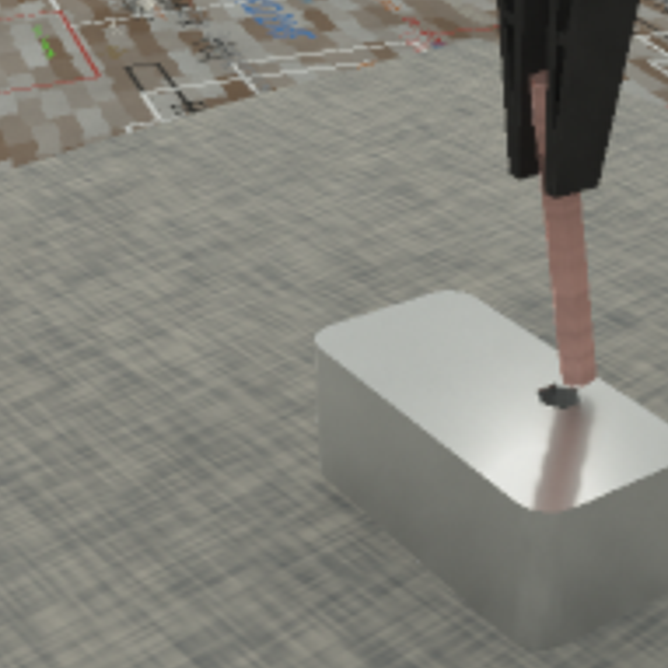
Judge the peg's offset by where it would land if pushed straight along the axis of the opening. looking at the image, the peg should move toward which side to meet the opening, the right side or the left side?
the left side

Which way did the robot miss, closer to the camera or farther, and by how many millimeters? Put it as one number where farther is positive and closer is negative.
+2.3 mm

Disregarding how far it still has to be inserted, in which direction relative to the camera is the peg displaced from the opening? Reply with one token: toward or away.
away

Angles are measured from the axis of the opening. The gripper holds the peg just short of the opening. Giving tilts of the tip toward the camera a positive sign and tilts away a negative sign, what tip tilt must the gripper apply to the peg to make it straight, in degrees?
+6°

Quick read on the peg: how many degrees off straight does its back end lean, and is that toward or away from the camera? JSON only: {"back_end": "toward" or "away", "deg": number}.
{"back_end": "toward", "deg": 6}

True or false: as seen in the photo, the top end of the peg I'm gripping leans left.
True

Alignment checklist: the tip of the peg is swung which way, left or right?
right

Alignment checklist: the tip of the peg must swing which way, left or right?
left
